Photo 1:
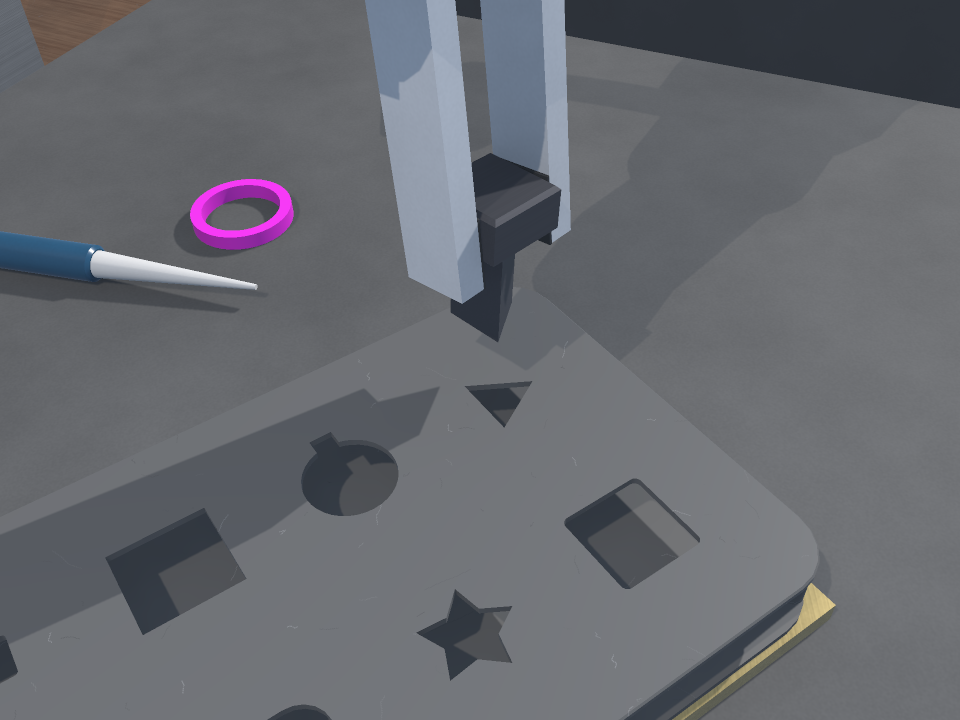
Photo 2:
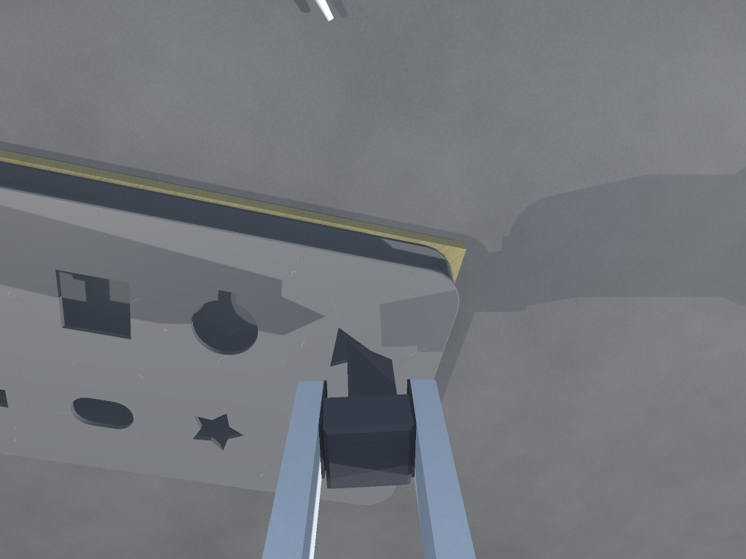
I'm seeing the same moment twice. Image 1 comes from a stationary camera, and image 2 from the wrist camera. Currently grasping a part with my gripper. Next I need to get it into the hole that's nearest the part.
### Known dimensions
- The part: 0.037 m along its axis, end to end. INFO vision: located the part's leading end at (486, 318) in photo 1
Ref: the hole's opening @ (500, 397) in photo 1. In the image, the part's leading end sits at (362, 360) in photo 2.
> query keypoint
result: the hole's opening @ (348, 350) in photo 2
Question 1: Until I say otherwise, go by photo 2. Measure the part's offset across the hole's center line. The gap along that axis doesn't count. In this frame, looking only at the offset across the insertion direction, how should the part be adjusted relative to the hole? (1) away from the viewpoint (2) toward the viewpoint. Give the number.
1

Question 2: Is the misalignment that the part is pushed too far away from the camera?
No
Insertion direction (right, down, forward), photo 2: [0.01, -0.49, 0.87]

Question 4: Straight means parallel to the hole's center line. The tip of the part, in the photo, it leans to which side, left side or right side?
left
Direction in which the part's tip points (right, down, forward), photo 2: [-0.06, -0.50, 0.86]

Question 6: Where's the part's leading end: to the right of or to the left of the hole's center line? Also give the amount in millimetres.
Right, 4.6 mm

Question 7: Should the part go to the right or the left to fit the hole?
It should go to the left.
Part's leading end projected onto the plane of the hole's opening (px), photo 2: (363, 328)

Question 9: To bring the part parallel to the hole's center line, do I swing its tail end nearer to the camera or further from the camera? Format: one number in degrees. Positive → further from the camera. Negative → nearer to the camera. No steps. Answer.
-1

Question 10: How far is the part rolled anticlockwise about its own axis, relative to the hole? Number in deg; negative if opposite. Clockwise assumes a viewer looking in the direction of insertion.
12

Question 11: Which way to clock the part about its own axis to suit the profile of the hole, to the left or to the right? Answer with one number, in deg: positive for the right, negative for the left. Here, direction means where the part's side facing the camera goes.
12
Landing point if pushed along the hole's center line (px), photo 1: (488, 369)
